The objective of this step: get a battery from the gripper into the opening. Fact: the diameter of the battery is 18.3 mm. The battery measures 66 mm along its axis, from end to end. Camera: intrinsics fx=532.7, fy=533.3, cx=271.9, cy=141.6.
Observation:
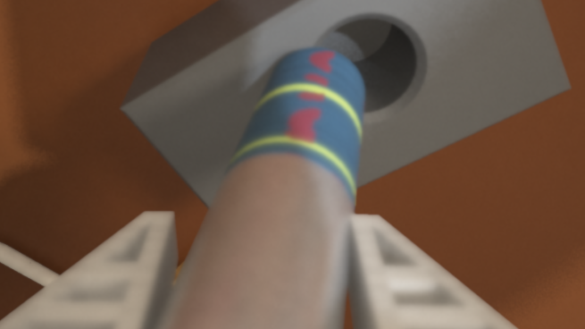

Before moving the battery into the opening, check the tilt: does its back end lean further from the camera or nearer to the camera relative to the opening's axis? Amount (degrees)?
4 deg nearer
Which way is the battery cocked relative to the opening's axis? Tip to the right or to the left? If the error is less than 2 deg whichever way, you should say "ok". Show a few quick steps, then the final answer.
Tip at (316, 92)
50 mm back along its center line: (262, 290)
If it were straight, that would be at (349, 302)
The difference has a component of 79.9 px to the left
At about 8.94 px/mm, that's 79.9 / 8.94 = 8.9 mm
Its back end leans asin(8.9 / 50) = 10° that way, so its tip points to the right
So: Right
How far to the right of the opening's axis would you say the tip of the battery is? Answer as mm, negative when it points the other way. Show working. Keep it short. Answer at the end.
Tip at (316, 92), opening at (366, 72)
Gap along the axis ≈ 4.4 mm
Pushed straight in, it lands at (314, 81)
Its miss has a component of 52.3 px to the left
Scale that way ≈ 5.18 px/mm
Offset = 52.3 / 5.18 = 10.1 mm
So: -10.1
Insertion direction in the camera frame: [0.00, -0.54, 0.84]
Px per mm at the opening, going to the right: 5.3
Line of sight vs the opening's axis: 27 deg
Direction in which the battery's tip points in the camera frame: [0.19, -0.52, 0.84]
